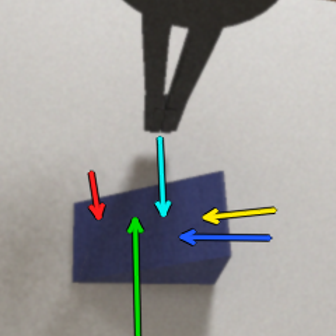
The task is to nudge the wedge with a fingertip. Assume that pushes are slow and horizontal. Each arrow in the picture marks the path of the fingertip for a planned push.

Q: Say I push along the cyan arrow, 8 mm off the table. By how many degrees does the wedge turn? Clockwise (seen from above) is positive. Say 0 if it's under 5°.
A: 0

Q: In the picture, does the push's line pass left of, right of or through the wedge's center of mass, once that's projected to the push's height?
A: Through it

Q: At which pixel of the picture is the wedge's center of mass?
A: [165, 233]

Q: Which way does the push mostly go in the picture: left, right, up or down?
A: down

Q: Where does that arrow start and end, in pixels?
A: From [160, 138] to [163, 214]
